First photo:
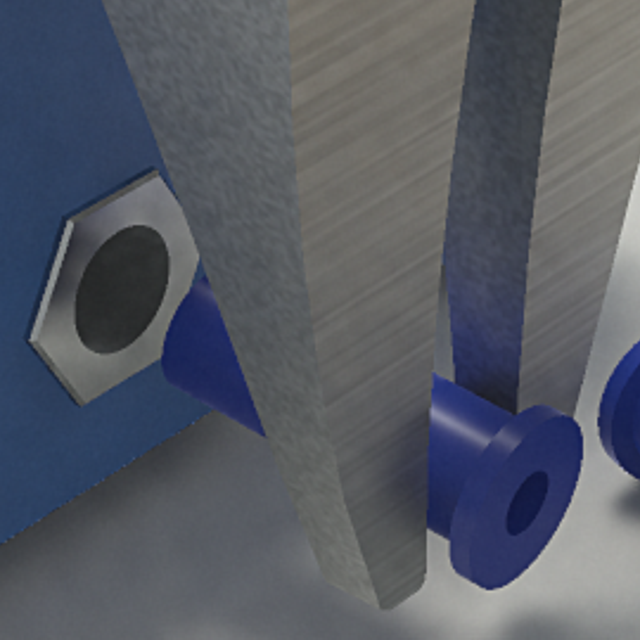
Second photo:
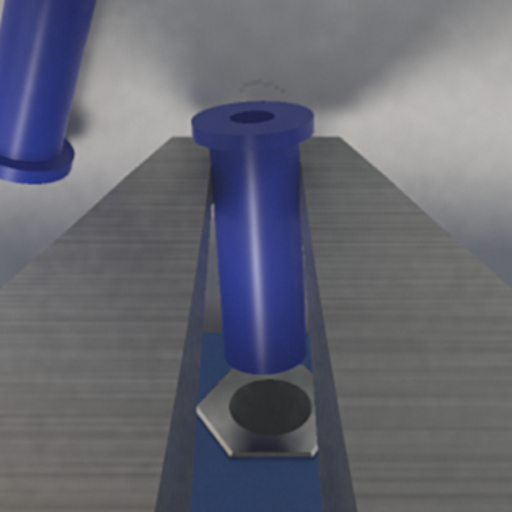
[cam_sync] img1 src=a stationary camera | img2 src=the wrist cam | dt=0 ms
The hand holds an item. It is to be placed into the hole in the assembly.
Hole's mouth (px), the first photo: [122, 289]
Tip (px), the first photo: [205, 327]
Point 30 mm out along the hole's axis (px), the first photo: [392, 416]
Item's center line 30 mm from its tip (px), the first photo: [495, 485]
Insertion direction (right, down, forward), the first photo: [-0.71, -0.28, 0.64]
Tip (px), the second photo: [265, 352]
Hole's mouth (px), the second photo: [270, 406]
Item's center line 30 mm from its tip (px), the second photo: [253, 141]
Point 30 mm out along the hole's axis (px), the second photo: [272, 217]
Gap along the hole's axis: 9 mm
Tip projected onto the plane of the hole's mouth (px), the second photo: [265, 403]
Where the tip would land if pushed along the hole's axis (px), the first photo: [128, 291]
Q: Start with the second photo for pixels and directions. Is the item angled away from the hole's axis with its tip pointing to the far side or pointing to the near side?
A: Near side
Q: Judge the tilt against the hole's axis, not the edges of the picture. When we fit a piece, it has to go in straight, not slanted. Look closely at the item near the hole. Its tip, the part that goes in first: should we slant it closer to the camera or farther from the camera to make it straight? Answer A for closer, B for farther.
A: B
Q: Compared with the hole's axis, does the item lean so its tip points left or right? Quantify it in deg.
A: Right, 3 degrees
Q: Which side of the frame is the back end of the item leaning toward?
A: Left
